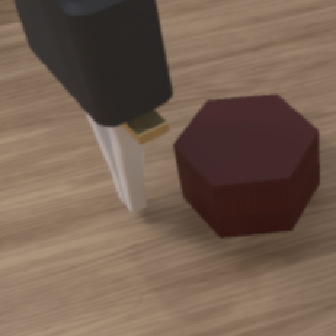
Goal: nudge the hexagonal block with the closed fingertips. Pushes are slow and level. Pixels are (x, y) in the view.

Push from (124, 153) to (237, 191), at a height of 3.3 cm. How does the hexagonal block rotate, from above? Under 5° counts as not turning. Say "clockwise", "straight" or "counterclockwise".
counterclockwise
